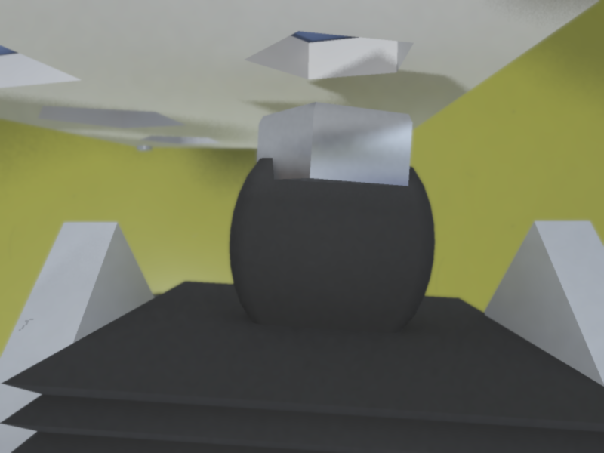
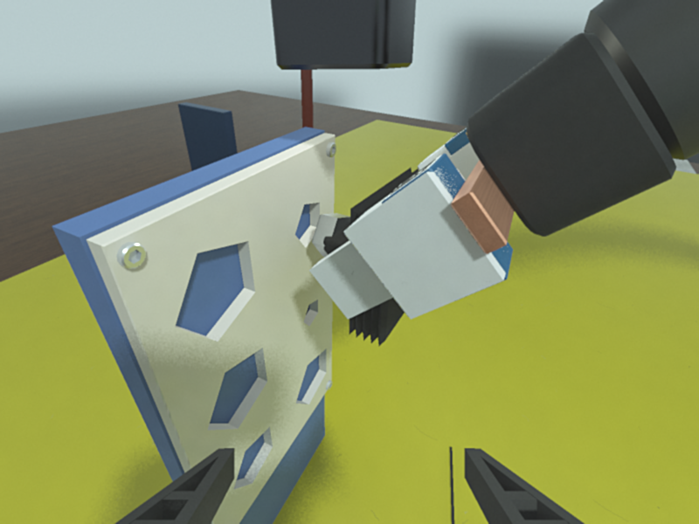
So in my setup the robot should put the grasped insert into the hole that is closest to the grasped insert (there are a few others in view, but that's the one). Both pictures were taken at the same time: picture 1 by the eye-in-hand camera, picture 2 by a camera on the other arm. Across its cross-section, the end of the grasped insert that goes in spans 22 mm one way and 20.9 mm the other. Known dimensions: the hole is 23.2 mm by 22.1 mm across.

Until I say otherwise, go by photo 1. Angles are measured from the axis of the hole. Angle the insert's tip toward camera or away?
toward

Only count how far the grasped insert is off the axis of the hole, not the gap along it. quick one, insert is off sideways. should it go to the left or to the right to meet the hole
to the left

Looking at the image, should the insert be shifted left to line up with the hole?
Yes

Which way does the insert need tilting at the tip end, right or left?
Left

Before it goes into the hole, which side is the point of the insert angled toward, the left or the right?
It's angled toward the right.

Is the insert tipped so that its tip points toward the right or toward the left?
Its tip points toward the right.

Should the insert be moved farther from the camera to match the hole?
No

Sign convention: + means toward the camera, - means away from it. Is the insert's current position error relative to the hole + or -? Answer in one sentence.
The error is -.
